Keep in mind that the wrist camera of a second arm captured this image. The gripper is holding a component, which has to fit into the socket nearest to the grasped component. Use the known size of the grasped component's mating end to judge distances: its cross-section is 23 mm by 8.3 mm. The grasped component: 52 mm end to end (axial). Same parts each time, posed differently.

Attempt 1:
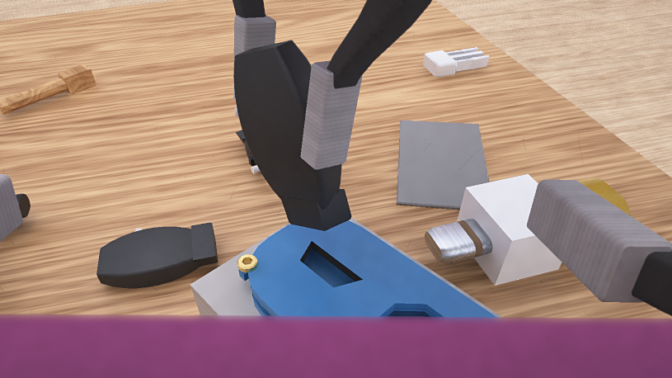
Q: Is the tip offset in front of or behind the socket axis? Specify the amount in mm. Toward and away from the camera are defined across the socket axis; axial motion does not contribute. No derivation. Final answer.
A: 4.4 mm behind
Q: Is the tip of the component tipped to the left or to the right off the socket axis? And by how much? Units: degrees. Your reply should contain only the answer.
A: 14.0 deg right
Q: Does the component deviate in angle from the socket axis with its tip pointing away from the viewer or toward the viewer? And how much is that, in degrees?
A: 15.2 deg toward
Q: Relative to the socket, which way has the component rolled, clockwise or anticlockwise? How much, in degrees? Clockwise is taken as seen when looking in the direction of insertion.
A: 6.9 deg anticlockwise

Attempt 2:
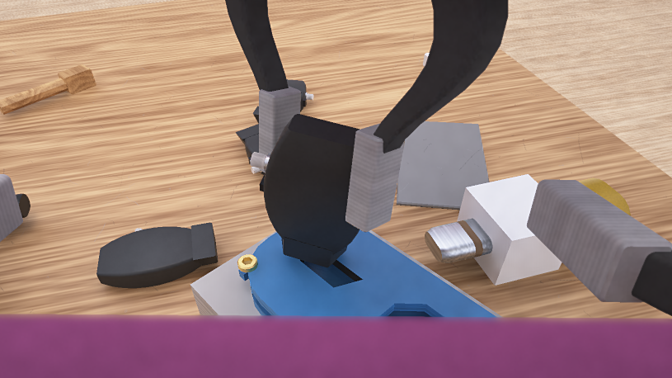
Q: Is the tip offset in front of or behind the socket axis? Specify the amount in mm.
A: 4.8 mm behind
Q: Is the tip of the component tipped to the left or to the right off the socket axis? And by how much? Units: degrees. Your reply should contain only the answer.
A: 6.1 deg left
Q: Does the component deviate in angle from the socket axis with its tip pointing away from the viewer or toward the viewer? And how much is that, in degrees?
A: 9.5 deg away
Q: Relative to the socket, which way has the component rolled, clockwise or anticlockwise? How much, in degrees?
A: 31.1 deg anticlockwise

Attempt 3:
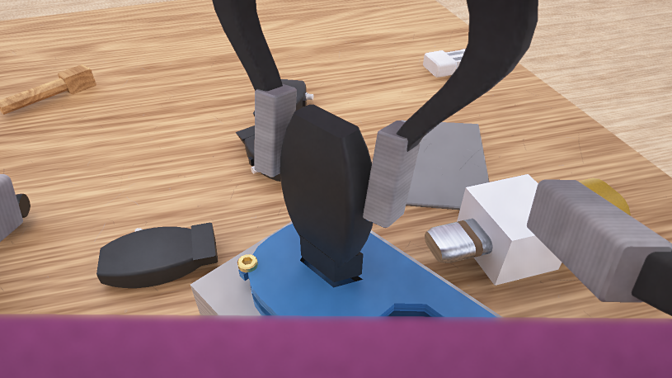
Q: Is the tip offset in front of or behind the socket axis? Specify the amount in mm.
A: 0.0 mm
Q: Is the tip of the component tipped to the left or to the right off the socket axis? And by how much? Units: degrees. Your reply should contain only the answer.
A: 0.0 deg
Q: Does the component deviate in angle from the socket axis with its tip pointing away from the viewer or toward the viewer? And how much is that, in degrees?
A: 0.0 deg
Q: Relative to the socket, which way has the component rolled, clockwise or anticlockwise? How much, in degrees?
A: 0.0 deg

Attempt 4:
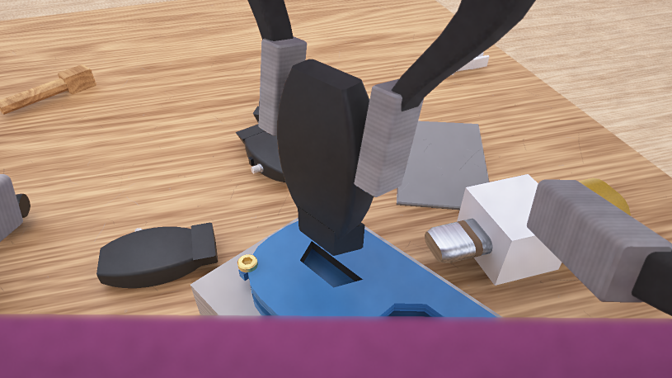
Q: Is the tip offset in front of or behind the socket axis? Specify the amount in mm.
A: 0.2 mm behind
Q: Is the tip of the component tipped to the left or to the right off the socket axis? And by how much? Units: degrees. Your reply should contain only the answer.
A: 0.4 deg left
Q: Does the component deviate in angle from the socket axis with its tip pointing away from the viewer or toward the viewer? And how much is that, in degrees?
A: 0.2 deg toward
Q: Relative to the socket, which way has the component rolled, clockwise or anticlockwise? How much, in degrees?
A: 0.0 deg

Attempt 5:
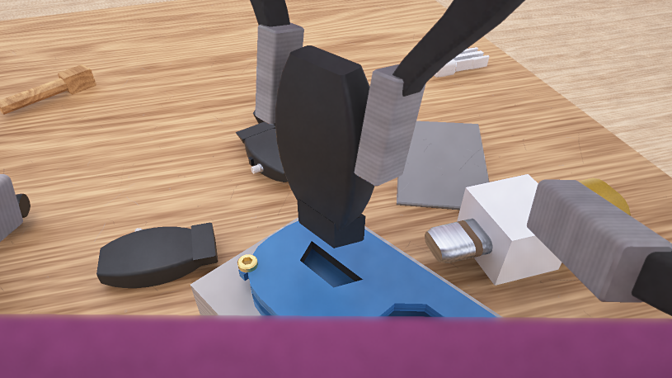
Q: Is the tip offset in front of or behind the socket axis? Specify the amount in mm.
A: 0.0 mm
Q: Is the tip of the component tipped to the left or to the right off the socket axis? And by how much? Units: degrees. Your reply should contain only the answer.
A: 0.0 deg
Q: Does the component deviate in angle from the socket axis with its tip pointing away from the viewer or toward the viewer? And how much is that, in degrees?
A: 0.0 deg
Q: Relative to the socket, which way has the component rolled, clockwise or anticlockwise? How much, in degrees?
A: 0.0 deg

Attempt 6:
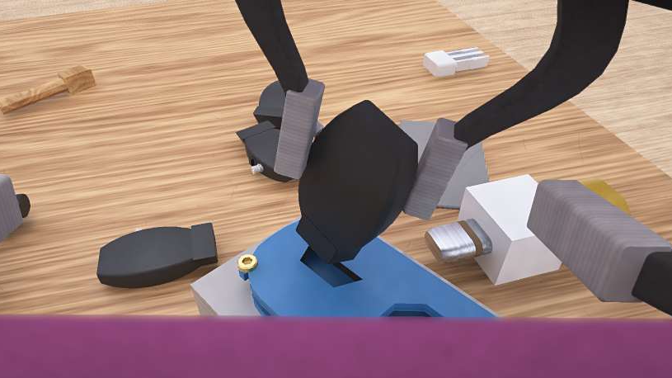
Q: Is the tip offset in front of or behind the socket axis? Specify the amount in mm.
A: 5.0 mm behind
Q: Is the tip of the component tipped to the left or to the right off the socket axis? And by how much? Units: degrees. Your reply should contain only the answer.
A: 17.8 deg left
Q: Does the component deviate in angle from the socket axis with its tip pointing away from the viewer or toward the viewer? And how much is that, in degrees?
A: 12.4 deg away
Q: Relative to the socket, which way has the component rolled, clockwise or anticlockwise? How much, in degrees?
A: 2.6 deg anticlockwise
